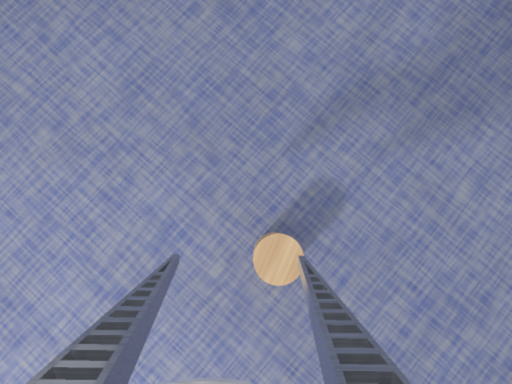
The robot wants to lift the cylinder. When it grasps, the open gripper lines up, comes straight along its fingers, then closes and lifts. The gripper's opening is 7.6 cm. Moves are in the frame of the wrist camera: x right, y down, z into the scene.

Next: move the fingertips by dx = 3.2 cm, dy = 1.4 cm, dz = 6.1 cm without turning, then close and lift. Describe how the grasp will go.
It's held firmly, and lifts cleanly.

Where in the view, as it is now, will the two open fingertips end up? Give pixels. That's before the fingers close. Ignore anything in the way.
(235, 257) and (324, 258)

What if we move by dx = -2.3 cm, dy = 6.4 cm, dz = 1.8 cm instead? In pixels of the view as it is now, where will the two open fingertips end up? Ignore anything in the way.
(153, 342) and (261, 344)

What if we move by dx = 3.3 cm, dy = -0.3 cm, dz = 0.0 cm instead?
(231, 252) and (349, 254)

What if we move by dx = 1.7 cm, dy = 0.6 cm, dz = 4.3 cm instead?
(215, 253) and (311, 254)

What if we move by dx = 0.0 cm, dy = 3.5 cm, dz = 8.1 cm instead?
(203, 275) and (284, 276)

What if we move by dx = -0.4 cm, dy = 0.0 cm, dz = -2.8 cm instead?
(157, 270) and (297, 272)

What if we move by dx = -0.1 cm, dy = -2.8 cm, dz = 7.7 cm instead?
(201, 207) and (284, 208)

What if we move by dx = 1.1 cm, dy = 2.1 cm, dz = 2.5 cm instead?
(203, 278) and (307, 280)

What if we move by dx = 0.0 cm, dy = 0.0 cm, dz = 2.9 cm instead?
(190, 248) and (292, 250)
